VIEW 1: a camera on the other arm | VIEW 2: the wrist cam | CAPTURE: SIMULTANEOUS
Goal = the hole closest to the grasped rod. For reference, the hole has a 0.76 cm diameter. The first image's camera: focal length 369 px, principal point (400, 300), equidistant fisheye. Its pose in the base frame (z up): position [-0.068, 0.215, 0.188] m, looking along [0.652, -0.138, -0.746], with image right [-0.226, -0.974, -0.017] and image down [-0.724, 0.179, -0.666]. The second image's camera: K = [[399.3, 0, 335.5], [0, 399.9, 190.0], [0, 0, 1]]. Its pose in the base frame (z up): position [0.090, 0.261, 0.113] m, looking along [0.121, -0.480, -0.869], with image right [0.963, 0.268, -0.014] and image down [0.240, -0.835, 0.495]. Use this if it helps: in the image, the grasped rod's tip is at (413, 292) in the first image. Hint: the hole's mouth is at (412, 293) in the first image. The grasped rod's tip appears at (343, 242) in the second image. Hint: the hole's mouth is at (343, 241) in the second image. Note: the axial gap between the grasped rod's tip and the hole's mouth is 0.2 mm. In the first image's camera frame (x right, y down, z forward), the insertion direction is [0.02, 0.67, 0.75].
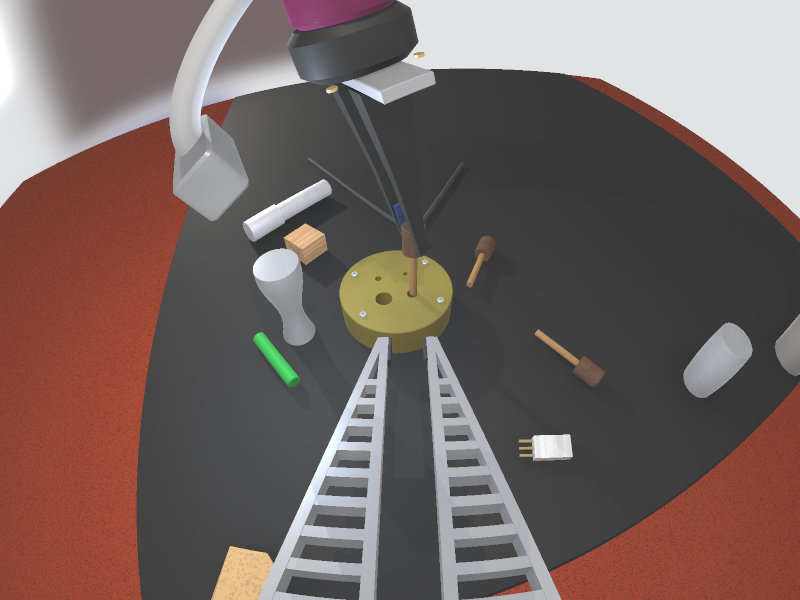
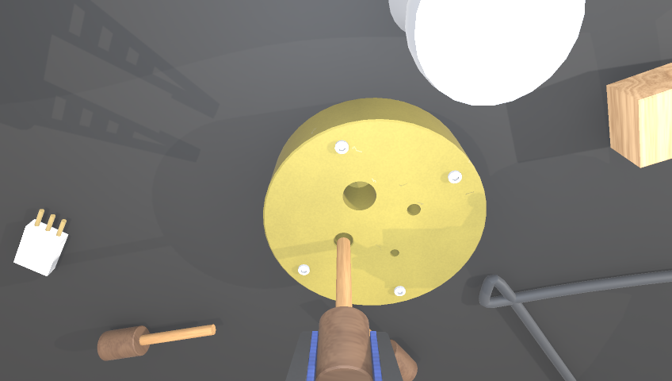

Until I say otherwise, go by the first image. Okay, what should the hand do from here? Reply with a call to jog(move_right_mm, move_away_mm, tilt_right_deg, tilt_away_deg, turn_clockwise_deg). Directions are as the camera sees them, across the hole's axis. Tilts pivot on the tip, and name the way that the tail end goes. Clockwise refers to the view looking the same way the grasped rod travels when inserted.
jog(-0.7, -0.4, 0, 0, 0)
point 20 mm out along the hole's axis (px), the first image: (412, 274)
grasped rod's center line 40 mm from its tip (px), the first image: (413, 253)
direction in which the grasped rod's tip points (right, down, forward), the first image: [0.02, 0.67, 0.75]
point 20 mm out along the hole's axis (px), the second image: (343, 274)
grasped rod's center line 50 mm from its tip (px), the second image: (344, 343)
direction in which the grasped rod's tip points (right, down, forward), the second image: [0.01, -0.49, 0.87]
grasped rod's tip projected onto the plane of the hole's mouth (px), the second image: (343, 242)
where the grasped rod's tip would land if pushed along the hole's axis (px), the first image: (413, 293)
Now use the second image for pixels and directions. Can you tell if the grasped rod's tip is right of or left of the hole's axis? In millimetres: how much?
0.0 mm
